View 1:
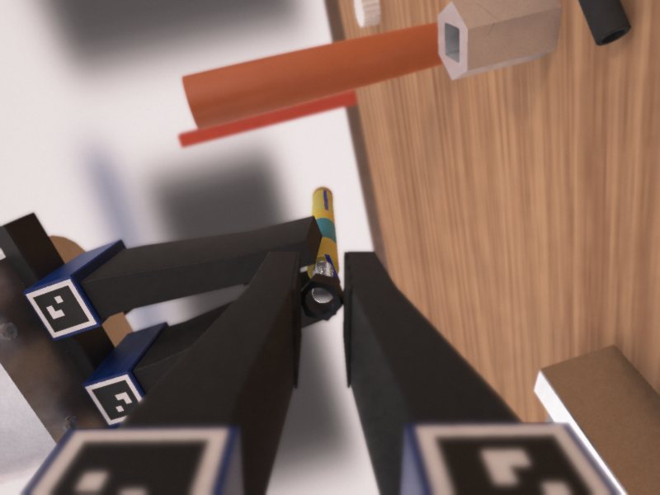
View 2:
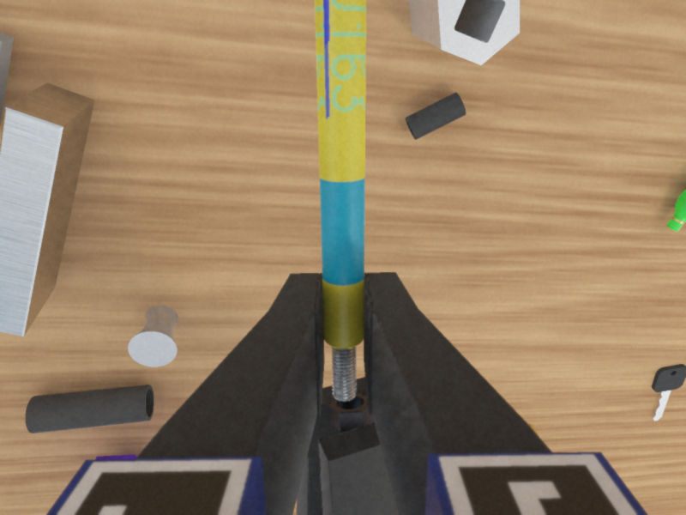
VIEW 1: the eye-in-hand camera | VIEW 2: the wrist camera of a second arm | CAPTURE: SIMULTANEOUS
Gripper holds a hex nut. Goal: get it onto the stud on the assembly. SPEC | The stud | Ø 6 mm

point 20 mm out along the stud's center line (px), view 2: [345, 456]
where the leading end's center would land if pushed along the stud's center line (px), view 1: [324, 287]

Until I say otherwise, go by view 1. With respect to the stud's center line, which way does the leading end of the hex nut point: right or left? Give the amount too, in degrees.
right, 13°
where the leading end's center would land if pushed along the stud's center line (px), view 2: [350, 391]
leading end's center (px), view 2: [350, 402]
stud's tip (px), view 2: [344, 394]
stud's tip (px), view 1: [323, 292]

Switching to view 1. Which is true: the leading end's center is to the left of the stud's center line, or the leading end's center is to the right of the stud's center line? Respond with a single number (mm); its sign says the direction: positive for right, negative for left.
0
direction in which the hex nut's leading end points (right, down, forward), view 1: [0.19, -0.31, 0.93]
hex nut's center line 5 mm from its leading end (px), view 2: [351, 421]
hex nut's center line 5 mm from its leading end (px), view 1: [319, 301]
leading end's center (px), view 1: [324, 292]
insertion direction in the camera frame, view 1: [-0.03, -0.31, 0.95]

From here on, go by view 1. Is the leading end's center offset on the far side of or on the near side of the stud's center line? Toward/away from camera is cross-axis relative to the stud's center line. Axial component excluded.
near side

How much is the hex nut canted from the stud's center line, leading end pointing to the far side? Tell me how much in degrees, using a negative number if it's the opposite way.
-1

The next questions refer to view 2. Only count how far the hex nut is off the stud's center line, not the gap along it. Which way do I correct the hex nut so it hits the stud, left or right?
left

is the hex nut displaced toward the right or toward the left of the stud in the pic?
toward the right
